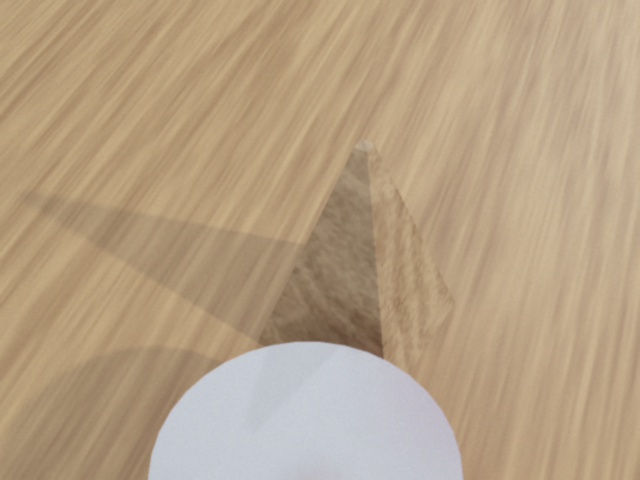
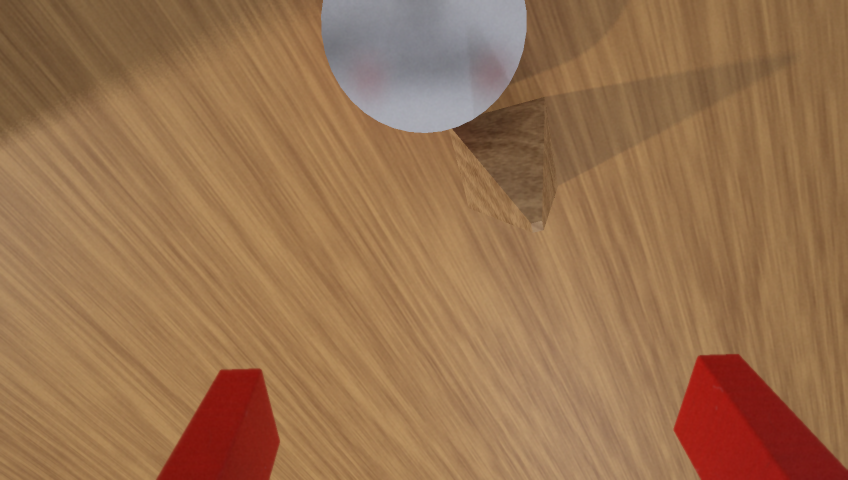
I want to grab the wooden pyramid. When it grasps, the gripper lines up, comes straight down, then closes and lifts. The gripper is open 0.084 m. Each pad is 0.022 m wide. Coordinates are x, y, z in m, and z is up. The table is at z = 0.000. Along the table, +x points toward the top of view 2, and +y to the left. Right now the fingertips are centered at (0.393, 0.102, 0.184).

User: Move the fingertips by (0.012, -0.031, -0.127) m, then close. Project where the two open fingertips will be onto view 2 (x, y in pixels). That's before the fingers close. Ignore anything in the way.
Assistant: (419, 145) and (620, 139)

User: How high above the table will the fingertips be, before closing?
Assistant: 0.057 m

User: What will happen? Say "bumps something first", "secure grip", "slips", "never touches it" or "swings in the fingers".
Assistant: never touches it

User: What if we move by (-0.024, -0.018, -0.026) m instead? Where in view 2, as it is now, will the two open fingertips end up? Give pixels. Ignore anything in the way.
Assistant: (373, 393) and (680, 384)

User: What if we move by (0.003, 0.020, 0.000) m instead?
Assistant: (169, 398) and (590, 385)

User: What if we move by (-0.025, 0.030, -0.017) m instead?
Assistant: (185, 424) and (510, 414)
